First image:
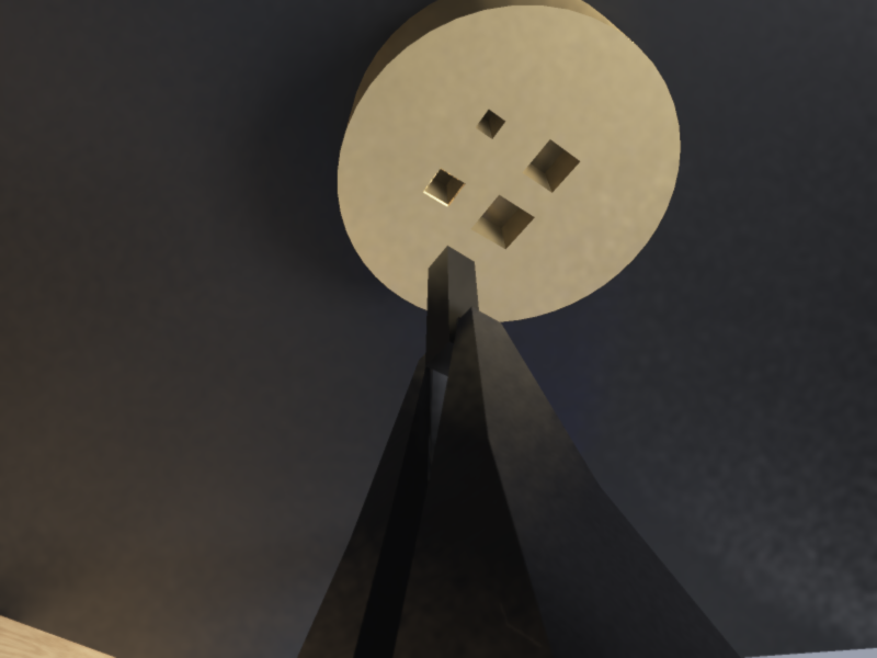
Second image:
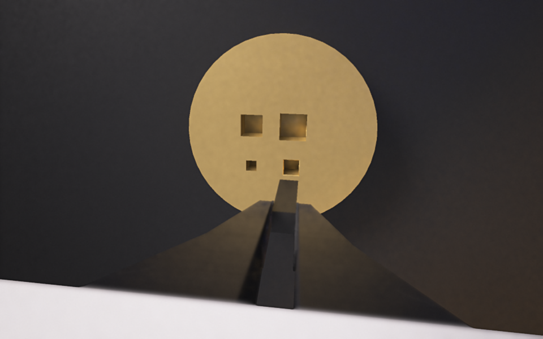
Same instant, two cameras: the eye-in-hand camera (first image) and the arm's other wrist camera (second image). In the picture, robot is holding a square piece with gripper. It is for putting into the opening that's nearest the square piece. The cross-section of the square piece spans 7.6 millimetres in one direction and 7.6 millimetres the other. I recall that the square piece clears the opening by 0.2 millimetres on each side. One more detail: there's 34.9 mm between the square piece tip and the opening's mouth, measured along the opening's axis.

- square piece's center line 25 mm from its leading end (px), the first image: (453, 341)
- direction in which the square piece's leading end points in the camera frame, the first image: [0.00, -0.68, 0.74]
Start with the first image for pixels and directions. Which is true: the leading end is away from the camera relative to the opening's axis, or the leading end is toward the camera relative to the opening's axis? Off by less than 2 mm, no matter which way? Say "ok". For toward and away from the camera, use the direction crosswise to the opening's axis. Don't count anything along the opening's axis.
ok
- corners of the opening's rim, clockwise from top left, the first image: (440, 169), (464, 184), (447, 205), (424, 191)
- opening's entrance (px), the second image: (291, 167)
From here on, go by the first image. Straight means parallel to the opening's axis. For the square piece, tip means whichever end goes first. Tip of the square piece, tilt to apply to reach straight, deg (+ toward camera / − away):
2°
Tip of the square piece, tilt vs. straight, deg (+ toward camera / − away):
-2°
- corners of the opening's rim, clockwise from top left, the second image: (283, 159), (299, 160), (298, 175), (283, 174)
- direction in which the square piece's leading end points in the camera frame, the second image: [0.11, -0.30, 0.95]
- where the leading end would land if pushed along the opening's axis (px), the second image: (291, 166)
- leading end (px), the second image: (288, 188)
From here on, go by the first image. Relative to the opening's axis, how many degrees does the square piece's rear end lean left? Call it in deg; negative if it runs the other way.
1
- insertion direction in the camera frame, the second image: [0.10, -0.27, 0.96]
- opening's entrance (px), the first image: (444, 187)
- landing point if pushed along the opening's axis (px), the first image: (445, 189)
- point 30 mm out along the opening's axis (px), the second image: (288, 186)
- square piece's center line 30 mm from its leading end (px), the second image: (283, 222)
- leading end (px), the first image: (451, 265)
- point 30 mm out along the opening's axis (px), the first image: (448, 250)
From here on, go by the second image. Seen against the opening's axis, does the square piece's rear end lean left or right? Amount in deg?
0°
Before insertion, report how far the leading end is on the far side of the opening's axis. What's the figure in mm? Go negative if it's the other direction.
-0.7
